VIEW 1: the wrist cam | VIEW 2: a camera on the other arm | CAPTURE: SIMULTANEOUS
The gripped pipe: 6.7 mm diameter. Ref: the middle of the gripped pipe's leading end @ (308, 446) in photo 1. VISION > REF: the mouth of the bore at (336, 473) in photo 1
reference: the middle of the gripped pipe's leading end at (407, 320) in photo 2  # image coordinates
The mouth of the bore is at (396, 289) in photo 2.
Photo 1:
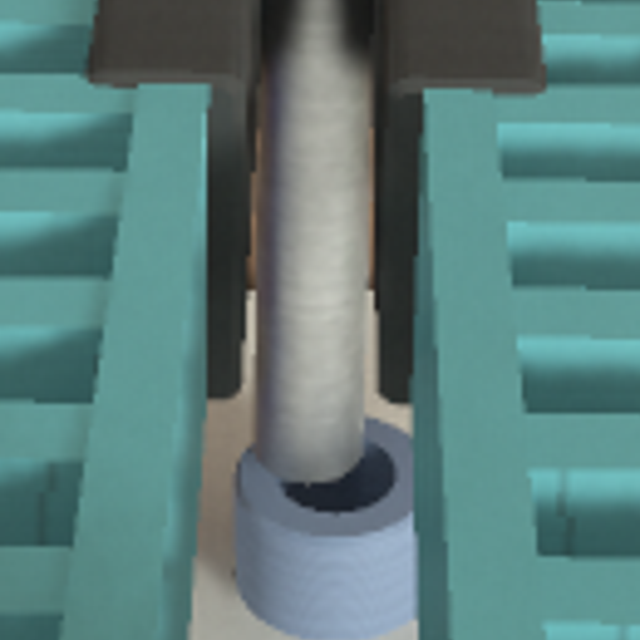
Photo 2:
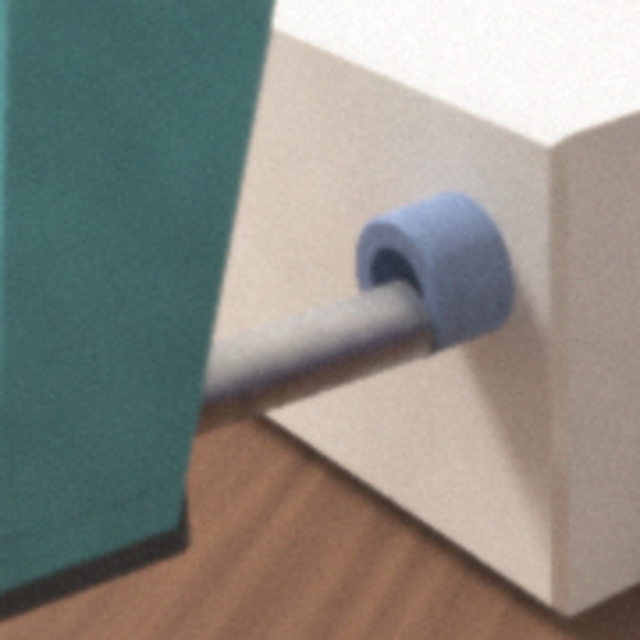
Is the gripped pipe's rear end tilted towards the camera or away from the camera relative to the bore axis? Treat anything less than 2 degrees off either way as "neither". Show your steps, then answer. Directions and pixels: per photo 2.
If it were straight, the gripped pipe would be seen about 58° from end-on
It's seen about 58° from end-on
Its rear end leans 58 - 58 = 0°
=> neither
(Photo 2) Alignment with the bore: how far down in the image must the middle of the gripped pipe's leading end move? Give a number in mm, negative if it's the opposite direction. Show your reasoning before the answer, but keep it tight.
Tip at (407, 320), bore at (396, 289)
Gap along the axis ≈ 0.3 mm
Pushed straight in, it lands at (410, 319)
Its miss has a component of 33.1 px down in the image
Scale that way ≈ 12.15 px/mm
Offset = 33.1 / 12.15 = 2.7 mm
=> -2.7
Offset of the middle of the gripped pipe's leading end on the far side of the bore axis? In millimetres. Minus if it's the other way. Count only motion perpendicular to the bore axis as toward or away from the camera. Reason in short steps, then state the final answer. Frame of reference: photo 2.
Photo 2: tip at (407, 320), bore at (396, 289)
Photo 1: tip at (308, 446), bore at (336, 473)
Let g be the gap along the axis, d the offset away from photo 2's camera, and s the offset downward in photo 2
s ≈ 2.7 mm
In photo 2 it looks 0.0 mm out along the axis: 0.85 g + 0.53 d = 0.0
In photo 1 it looks -1.7 mm across the axis (right is positive): 0.85 d - 0.53 s = -1.7
Solving: g = 0.2 mm, d = -0.3 mm
=> -0.3
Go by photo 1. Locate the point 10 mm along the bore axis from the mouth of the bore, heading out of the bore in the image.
(336, 335)
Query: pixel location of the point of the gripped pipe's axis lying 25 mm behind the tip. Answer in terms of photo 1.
(315, 99)
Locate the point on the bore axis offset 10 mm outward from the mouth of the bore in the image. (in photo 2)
(297, 326)
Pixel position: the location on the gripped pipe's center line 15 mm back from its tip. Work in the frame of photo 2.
(254, 372)
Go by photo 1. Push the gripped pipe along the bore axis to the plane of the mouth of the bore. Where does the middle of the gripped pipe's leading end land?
(308, 450)
